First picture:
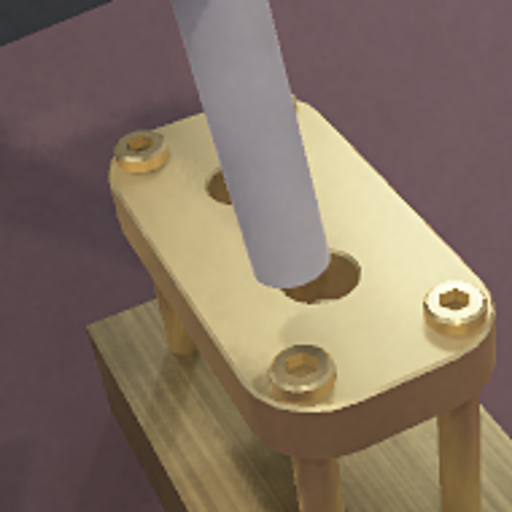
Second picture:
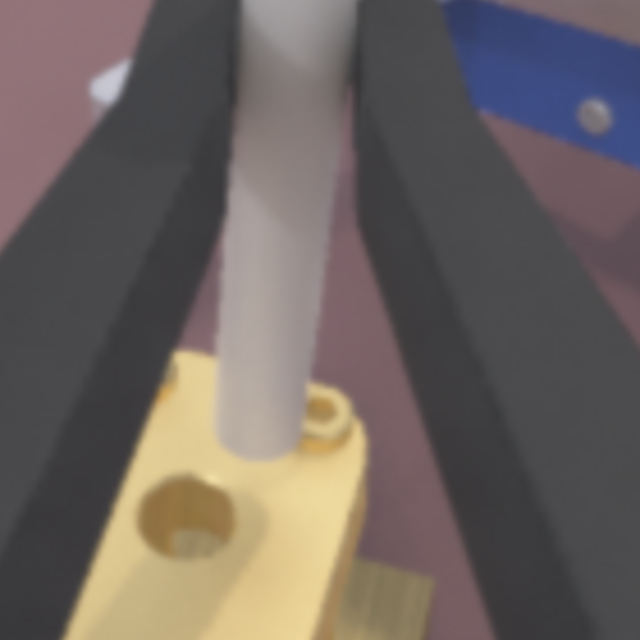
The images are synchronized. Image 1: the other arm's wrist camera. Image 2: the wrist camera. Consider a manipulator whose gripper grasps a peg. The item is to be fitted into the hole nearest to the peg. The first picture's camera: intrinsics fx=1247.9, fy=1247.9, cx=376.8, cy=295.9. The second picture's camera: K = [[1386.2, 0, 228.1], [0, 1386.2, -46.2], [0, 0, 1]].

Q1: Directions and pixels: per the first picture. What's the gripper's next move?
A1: Swing the peg's back end 5.7 deg to the right, pivoting on its leading end. Shift the peg 2.7 mm to the right and 6.6 mm away from the viewer. Then push it straight in.
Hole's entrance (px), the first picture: [318, 275]
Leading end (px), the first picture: [291, 262]
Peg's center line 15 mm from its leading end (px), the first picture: [258, 141]
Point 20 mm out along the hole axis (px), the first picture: [300, 125]
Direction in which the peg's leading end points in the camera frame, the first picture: [0.16, 0.75, 0.64]
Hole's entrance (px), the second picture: [187, 514]
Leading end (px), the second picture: [257, 422]
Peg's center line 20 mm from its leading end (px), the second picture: [273, 266]
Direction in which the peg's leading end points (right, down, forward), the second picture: [-0.05, 0.82, 0.56]
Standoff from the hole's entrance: 7.9 mm
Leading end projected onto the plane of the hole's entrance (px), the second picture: [257, 483]
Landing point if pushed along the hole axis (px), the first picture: [299, 318]
